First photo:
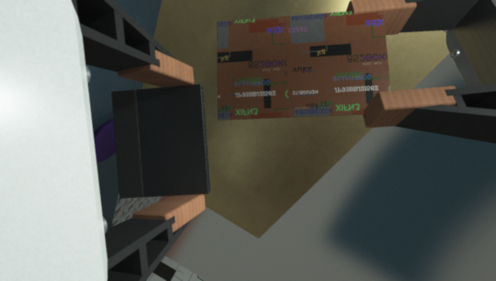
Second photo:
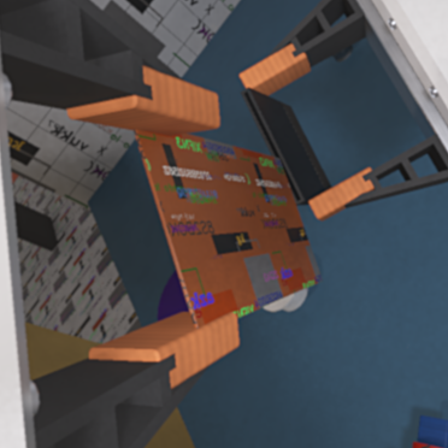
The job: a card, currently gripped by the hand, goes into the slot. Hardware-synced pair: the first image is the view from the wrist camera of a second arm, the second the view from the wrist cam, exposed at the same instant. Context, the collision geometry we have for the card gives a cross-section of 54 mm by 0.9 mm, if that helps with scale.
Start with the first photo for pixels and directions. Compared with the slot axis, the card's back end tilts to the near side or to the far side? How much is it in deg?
near side, 1°
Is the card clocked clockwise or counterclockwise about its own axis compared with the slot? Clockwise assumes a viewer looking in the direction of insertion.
clockwise
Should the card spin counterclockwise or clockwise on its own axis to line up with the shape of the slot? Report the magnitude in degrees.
counterclockwise, 7°
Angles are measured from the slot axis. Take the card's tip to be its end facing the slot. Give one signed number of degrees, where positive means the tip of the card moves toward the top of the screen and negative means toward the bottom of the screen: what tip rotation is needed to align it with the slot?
-2
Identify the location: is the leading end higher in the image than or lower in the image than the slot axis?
higher
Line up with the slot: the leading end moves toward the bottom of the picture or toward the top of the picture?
down
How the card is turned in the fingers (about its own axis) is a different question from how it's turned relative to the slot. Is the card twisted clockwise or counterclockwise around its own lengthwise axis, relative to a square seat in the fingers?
counterclockwise
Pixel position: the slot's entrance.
(206, 139)
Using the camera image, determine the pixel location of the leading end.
(217, 70)
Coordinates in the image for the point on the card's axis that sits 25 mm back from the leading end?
(264, 67)
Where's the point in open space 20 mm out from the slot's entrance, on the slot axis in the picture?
(243, 136)
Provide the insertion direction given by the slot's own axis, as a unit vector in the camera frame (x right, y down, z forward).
[-1.00, 0.07, 0.07]
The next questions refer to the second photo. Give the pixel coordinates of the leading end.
(300, 218)
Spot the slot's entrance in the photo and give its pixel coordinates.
(271, 145)
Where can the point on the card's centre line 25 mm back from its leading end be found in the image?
(274, 219)
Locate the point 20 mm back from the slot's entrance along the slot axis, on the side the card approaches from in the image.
(250, 140)
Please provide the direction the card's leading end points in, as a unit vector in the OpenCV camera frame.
[0.34, 0.00, 0.94]
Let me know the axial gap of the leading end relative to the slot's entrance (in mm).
9 mm
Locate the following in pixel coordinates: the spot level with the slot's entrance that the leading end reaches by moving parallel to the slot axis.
(307, 217)
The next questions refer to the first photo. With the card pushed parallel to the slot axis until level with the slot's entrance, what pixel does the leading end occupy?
(201, 71)
